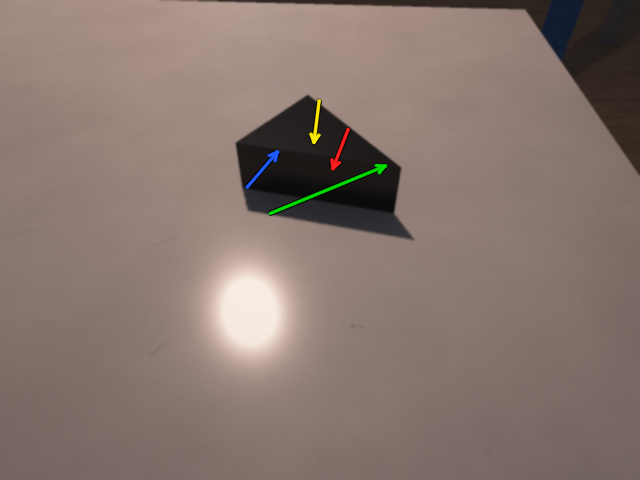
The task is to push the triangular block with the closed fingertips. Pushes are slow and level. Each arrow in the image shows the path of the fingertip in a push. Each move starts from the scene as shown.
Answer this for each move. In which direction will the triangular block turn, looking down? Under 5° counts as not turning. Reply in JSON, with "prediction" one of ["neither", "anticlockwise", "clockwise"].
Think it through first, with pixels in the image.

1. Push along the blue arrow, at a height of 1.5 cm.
Center of mass: (313, 155)
Path: (247, 187) to (277, 152)
Looking along the push, its line passes 1.6 cm left of the center of mass.
Pushing on the left turns it clockwise.
Answer: {"prediction": "clockwise"}

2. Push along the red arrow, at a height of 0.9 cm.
Center of mass: (313, 155)
Path: (348, 129) to (332, 168)
Looking along the push, its line passes 1.1 cm left of the center of mass.
Pushing on the left turns it clockwise.
Answer: {"prediction": "clockwise"}
